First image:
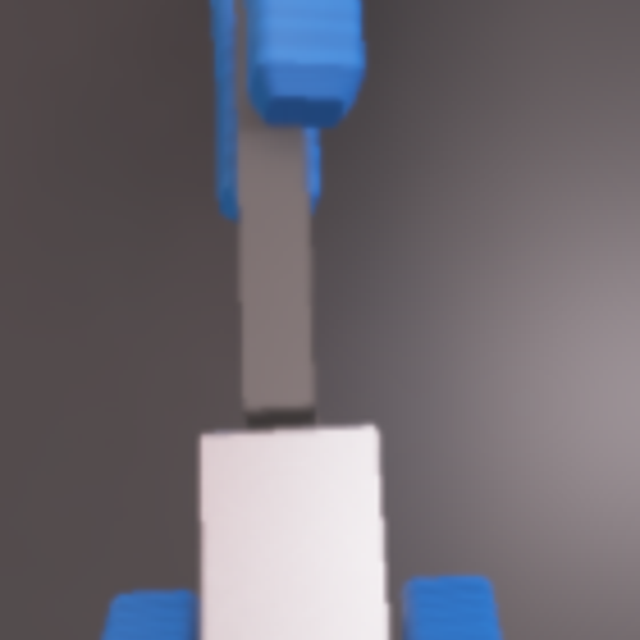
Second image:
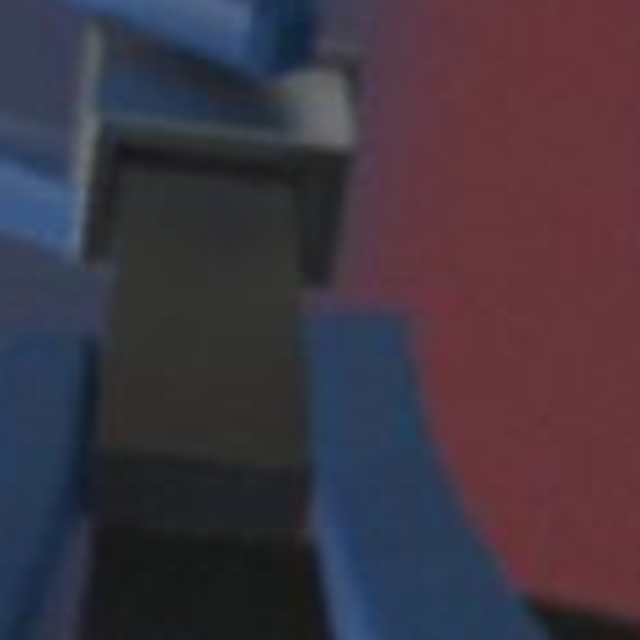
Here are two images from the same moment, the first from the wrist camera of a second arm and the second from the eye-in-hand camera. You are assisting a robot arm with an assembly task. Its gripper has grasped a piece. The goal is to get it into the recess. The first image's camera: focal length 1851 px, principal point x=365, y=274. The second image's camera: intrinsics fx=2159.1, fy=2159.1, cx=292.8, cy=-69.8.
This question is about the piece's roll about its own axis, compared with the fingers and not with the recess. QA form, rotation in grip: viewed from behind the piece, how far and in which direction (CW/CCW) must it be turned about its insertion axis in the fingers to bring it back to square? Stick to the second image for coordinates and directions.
12° CCW
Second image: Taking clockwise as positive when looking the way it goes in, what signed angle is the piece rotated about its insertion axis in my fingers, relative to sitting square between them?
12°
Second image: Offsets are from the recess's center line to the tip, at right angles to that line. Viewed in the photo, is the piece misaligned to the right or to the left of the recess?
Left
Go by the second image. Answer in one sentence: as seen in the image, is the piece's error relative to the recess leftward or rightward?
Its error is leftward.
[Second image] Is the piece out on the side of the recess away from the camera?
No
